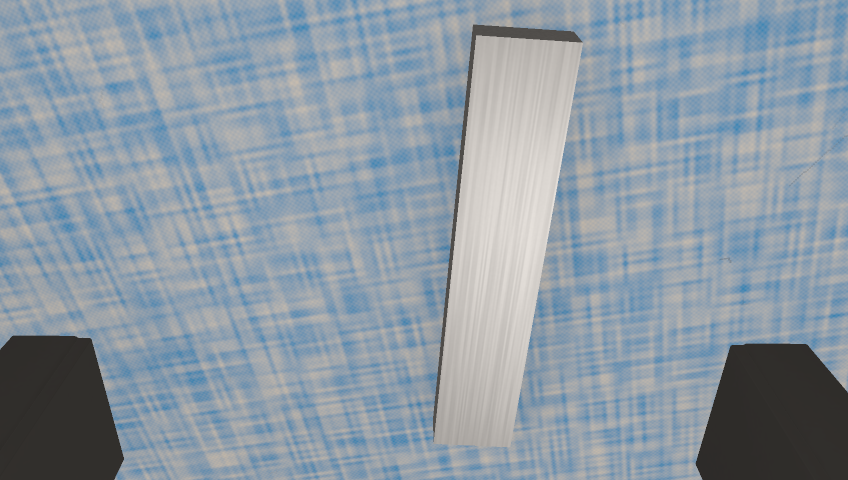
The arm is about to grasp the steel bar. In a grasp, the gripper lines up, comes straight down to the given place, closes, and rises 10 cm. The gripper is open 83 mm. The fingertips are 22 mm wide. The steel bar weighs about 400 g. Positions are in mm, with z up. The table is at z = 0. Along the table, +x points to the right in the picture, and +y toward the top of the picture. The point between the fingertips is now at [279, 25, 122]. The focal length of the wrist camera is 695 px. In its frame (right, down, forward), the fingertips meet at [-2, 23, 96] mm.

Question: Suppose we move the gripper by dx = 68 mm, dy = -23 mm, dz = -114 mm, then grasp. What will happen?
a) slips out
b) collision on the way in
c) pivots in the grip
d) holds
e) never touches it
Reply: b

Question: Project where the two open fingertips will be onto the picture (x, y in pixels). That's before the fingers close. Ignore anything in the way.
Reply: [505, 192] and [782, 196]

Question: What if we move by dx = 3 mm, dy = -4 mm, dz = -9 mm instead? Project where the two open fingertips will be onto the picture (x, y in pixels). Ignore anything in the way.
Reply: [161, 379] and [703, 385]

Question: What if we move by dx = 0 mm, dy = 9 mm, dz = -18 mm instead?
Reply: [144, 275] and [678, 282]

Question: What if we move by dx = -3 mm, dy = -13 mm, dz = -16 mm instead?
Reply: [149, 394] and [644, 399]

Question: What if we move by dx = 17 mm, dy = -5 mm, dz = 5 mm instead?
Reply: [230, 455] and [838, 460]

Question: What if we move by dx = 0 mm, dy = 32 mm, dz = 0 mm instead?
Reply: [48, 192] and [765, 202]

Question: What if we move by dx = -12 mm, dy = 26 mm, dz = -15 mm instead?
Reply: [26, 179] and [625, 187]
